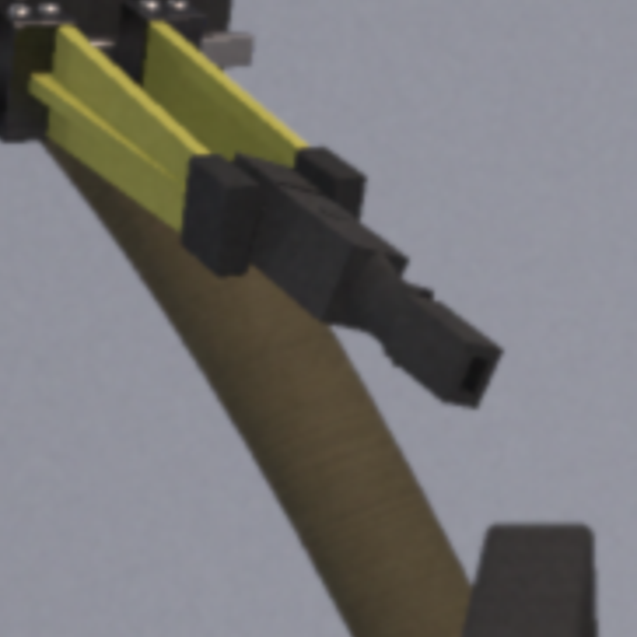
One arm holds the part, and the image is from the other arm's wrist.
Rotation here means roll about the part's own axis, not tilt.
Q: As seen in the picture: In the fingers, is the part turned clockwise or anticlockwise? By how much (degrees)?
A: Clockwise, 17.4 degrees
